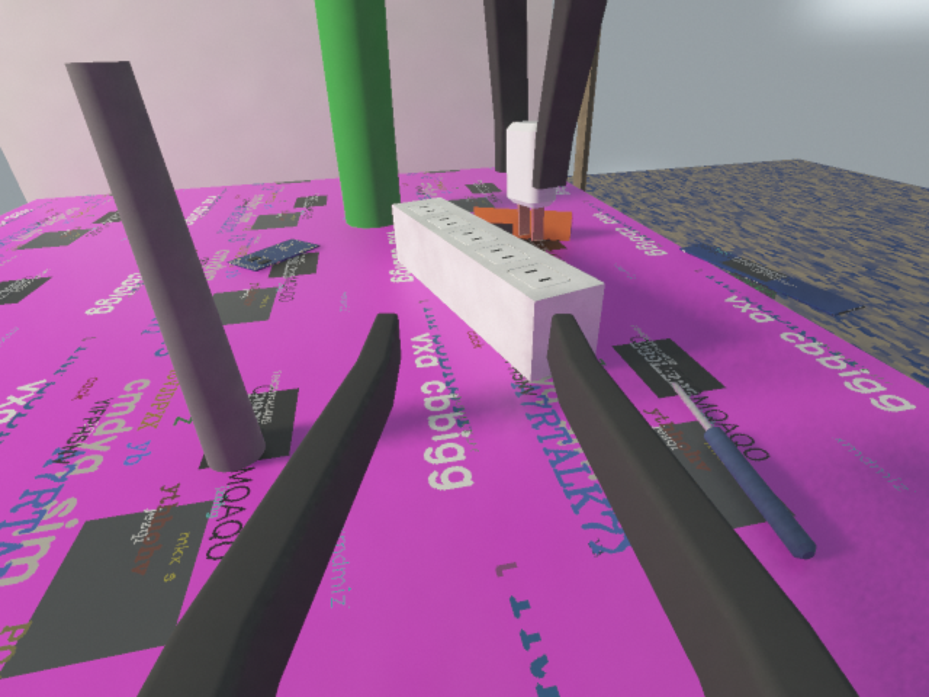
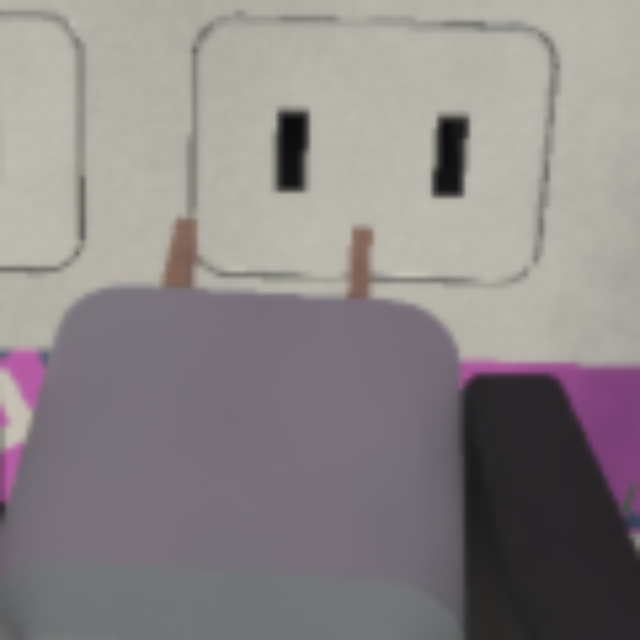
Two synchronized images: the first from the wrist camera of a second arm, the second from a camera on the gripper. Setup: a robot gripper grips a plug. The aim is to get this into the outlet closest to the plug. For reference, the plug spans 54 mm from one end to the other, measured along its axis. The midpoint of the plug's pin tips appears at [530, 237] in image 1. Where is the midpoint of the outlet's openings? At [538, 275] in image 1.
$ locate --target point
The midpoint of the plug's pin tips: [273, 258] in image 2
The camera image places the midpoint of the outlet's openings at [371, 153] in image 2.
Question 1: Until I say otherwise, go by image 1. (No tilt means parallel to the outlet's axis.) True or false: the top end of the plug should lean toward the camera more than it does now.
True
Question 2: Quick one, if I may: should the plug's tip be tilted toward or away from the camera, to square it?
Away
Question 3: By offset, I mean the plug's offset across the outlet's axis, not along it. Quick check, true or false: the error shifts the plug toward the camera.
False
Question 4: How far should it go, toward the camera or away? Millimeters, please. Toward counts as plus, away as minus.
+6.3 mm
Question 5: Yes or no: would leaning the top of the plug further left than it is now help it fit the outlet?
no
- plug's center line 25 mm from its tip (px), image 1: [530, 187]
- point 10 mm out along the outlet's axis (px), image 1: [539, 257]
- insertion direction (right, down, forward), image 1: [0.03, 0.86, 0.52]
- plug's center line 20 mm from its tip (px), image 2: [255, 397]
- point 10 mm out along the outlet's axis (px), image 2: [377, 208]
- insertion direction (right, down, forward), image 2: [0.03, -0.56, 0.83]
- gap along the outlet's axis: 18.1 mm
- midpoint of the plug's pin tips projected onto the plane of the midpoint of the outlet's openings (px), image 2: [271, 155]
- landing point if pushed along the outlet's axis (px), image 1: [529, 270]
